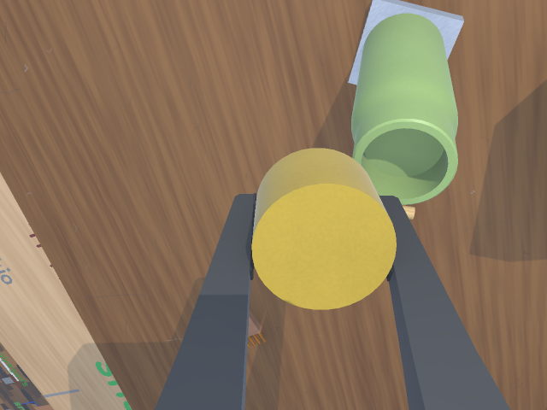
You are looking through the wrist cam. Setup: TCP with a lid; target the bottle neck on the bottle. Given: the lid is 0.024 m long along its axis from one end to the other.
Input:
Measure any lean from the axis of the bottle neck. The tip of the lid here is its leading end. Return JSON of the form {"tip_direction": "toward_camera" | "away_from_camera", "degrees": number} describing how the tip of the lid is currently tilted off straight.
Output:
{"tip_direction": "away_from_camera", "degrees": 14}
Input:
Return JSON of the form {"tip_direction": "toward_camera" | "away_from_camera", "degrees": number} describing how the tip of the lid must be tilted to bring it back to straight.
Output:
{"tip_direction": "toward_camera", "degrees": 14}
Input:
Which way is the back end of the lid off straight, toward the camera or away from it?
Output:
Toward the camera, by 14°.
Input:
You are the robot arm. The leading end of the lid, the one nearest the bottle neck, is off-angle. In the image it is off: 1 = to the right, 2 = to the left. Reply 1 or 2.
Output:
2
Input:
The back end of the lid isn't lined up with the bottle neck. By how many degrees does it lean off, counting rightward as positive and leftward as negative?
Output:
+11°
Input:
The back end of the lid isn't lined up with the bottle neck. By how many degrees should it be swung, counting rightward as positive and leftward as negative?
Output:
-11°
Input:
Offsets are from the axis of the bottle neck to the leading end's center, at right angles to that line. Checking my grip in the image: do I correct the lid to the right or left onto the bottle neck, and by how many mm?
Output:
Right, 21.4 mm
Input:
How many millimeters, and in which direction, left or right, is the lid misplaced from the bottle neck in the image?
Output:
21.4 mm, left
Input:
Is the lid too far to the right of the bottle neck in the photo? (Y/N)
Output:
N
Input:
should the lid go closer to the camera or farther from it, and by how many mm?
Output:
closer to the camera, 7.3 mm
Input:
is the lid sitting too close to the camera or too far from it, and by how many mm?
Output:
too far from the camera, 7.3 mm
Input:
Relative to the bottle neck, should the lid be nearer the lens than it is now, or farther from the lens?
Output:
Nearer
